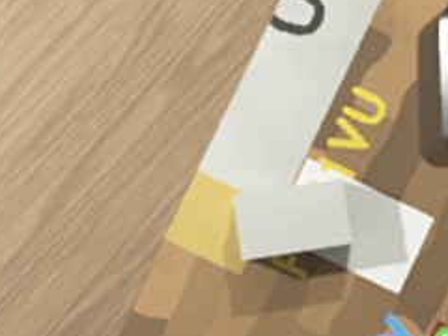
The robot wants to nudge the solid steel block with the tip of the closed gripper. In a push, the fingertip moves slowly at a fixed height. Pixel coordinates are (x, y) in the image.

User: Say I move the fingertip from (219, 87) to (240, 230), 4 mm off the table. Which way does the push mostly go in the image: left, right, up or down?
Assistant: down

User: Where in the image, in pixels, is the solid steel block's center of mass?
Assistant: (292, 219)

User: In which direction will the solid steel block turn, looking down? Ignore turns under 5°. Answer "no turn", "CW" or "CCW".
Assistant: CCW
